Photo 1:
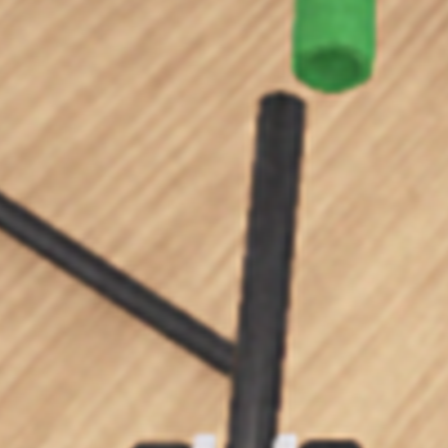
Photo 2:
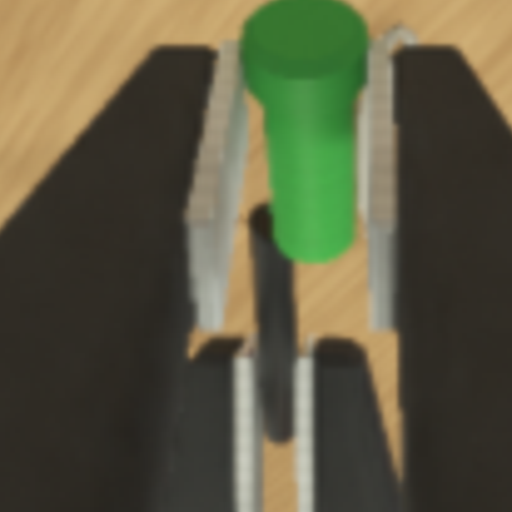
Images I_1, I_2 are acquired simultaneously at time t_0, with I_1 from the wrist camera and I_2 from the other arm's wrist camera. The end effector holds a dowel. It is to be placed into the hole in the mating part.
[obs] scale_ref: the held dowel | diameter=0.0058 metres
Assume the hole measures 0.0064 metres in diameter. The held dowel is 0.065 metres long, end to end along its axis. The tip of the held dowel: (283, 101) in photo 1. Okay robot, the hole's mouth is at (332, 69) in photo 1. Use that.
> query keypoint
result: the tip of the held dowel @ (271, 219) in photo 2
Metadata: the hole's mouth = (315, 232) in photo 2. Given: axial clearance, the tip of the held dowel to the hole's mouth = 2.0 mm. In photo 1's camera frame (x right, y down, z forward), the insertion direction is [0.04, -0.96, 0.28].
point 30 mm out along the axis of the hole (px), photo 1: (325, 316)
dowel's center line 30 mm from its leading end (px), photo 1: (259, 356)
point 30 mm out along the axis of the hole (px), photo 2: (323, 373)
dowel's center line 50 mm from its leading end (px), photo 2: (279, 390)
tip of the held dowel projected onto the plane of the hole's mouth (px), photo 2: (270, 209)
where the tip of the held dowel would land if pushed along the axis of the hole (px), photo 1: (283, 87)

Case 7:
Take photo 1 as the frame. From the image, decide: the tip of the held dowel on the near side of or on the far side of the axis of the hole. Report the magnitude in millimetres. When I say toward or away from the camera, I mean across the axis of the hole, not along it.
far side, 3 mm

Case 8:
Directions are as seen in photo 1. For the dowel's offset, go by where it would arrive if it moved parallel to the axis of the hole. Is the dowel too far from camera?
Yes

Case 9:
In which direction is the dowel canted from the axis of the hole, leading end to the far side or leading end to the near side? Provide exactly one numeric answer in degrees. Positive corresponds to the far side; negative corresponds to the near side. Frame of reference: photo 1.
-8

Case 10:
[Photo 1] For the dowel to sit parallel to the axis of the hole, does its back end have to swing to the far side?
no
